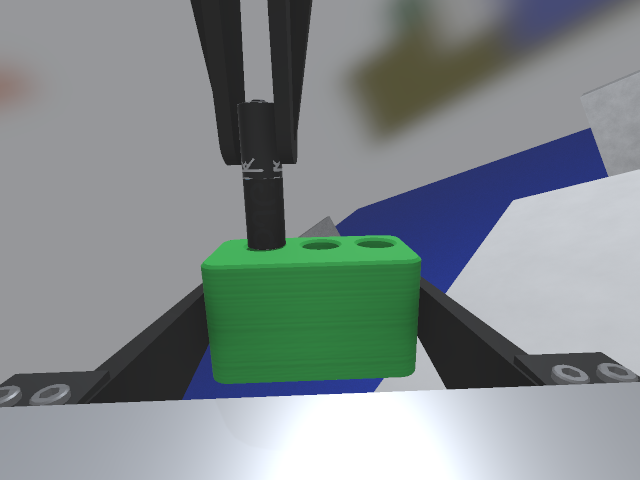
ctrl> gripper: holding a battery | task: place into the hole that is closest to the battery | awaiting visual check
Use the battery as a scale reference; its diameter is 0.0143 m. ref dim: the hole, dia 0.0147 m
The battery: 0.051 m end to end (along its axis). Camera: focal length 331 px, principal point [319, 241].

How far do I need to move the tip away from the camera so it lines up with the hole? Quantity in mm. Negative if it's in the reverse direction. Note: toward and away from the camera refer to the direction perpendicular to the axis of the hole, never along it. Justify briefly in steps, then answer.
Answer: Tip at [267, 245], hole at [265, 245]
Gap along the axis ≈ 1.5 mm
Pushed straight in, it lands at [267, 249]
Its miss has a component of 3.7 px towards the camera
Scale that way ≈ 0.65 px/mm
Offset = 3.7 / 0.65 = 5.7 mm
So: 5.7
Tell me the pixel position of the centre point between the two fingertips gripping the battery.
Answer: [262, 164]
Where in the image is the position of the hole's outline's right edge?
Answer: [283, 244]
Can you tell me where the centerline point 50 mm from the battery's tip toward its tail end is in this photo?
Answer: [258, 104]
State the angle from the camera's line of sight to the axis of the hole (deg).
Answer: 76°
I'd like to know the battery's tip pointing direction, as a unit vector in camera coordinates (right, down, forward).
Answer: [0.02, 0.97, 0.24]
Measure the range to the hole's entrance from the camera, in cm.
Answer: 13.3 cm
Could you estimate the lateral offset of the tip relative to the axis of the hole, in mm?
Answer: 5.8 mm
